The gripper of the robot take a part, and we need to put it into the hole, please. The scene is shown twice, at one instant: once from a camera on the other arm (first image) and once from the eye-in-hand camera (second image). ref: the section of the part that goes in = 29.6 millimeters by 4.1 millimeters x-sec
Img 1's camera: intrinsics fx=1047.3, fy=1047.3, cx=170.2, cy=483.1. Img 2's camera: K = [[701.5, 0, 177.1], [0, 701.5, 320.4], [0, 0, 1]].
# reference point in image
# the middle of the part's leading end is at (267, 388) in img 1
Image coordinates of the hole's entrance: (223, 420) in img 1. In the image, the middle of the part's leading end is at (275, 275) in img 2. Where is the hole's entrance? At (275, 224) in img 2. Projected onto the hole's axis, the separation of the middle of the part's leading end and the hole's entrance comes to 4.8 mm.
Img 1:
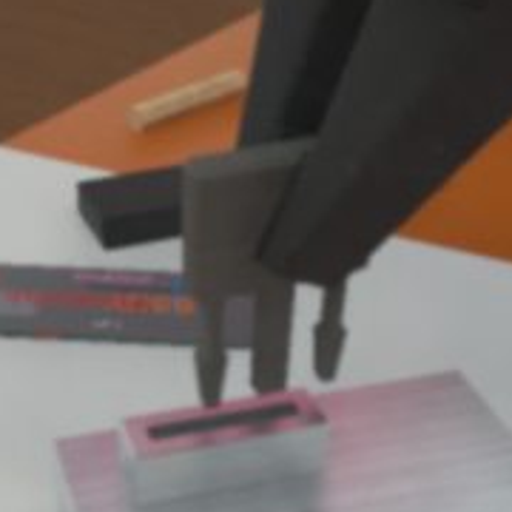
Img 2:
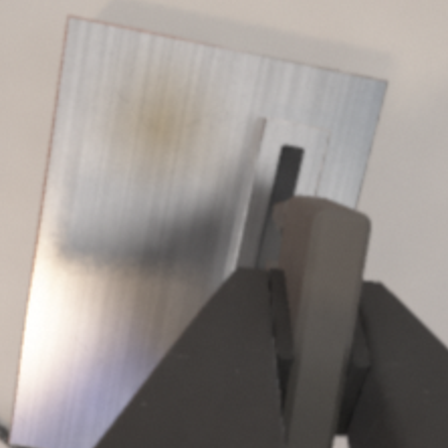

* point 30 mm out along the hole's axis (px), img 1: (228, 280)
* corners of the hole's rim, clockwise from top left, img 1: (144, 426), (294, 400), (302, 414), (150, 441)
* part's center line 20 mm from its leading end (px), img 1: (274, 298)
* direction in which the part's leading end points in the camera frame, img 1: [0.00, 0.74, 0.68]
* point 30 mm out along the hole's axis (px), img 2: (307, 249)
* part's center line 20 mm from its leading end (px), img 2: (290, 298)
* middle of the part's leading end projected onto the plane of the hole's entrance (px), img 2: (271, 270)
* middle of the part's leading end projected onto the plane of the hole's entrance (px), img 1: (266, 409)
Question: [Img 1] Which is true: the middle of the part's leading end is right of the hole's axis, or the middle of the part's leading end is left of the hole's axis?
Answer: right
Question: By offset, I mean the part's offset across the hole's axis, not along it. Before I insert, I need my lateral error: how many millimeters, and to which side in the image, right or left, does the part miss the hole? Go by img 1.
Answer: 8 mm, right
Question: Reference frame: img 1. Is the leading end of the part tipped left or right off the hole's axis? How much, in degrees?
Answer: 0°
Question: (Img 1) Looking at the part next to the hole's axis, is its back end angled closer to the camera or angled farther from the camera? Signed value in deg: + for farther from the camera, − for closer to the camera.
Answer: -2
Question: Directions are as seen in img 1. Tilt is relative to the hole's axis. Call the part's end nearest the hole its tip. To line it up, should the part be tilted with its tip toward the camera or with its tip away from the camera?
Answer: Tilt it 2° with its tip toward the camera.
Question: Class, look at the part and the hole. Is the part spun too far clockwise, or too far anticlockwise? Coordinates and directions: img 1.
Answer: anticlockwise
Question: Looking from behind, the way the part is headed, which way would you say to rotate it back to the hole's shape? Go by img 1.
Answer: Clockwise.
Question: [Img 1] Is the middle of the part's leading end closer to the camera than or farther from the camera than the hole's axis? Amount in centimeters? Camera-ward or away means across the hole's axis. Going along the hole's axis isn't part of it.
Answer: 0.4 cm farther
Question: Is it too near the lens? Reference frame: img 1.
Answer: No
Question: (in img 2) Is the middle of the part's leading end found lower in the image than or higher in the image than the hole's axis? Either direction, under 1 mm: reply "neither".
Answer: lower
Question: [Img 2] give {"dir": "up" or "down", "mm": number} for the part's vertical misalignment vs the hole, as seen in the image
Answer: {"dir": "down", "mm": 9}
